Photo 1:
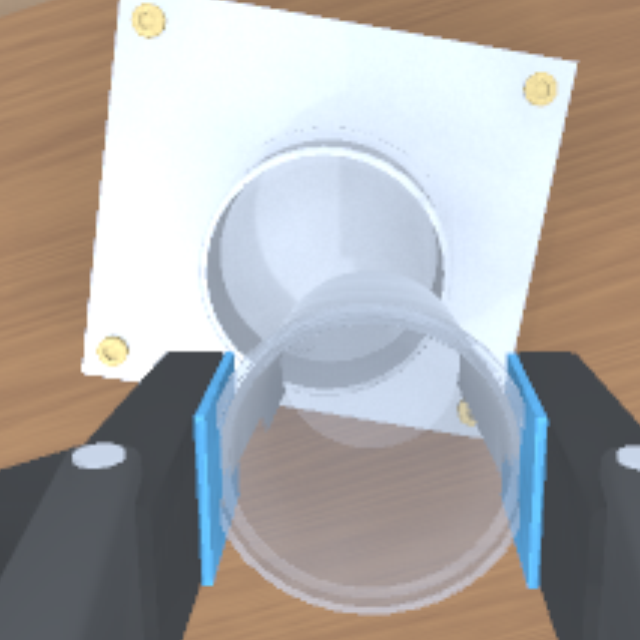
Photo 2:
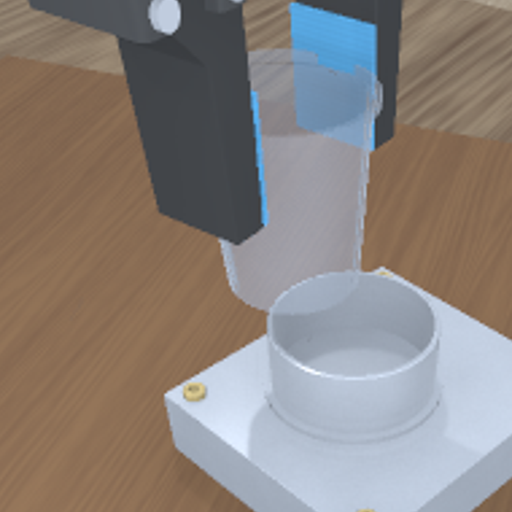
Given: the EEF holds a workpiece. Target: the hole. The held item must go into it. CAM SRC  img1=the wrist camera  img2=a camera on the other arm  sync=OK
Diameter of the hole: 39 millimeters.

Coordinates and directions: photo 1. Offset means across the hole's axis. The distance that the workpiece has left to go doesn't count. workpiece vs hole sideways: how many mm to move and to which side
7.4 mm, left

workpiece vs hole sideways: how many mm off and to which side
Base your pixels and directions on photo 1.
7.4 mm, right

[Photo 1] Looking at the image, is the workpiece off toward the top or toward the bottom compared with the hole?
It's off toward the bottom of the image.

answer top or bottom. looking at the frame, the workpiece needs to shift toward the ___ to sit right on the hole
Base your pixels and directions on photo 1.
top

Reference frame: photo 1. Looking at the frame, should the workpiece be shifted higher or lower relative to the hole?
Higher
